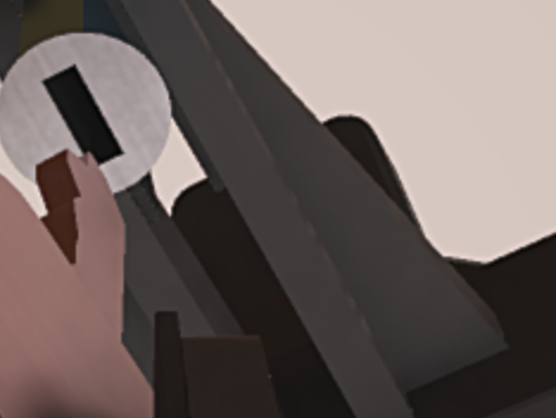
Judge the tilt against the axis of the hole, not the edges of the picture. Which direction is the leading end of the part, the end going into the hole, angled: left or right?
right
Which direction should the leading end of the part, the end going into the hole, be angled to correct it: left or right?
left
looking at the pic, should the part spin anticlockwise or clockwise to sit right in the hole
clockwise
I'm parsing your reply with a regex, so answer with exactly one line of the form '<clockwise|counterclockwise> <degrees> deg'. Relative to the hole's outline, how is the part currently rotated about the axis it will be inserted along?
counterclockwise 3 deg
